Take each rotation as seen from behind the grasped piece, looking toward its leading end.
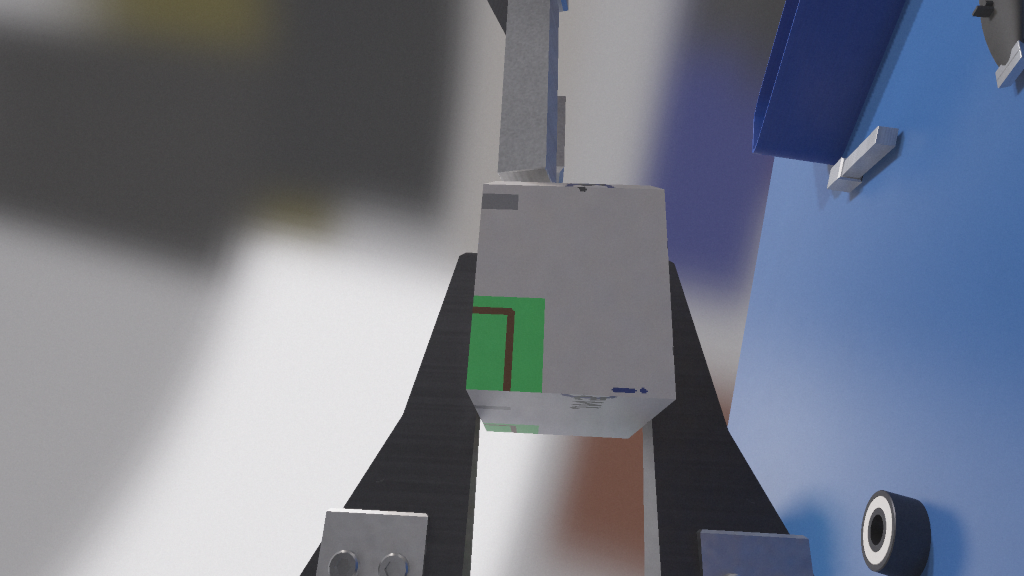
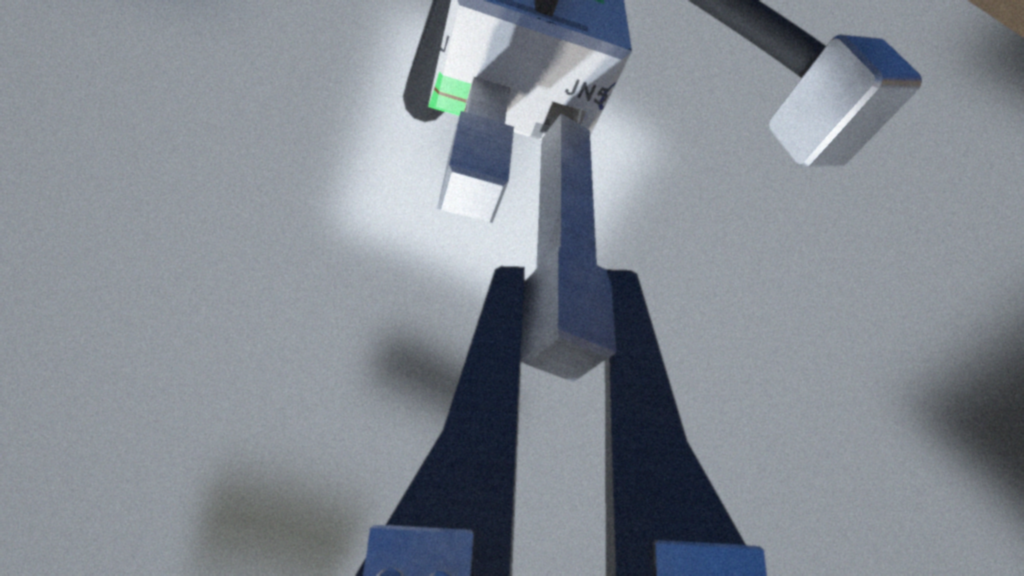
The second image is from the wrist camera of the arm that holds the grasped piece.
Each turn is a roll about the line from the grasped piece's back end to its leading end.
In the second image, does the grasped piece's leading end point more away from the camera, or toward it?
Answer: Away

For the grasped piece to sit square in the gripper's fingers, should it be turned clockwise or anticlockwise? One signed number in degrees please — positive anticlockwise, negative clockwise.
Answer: 32
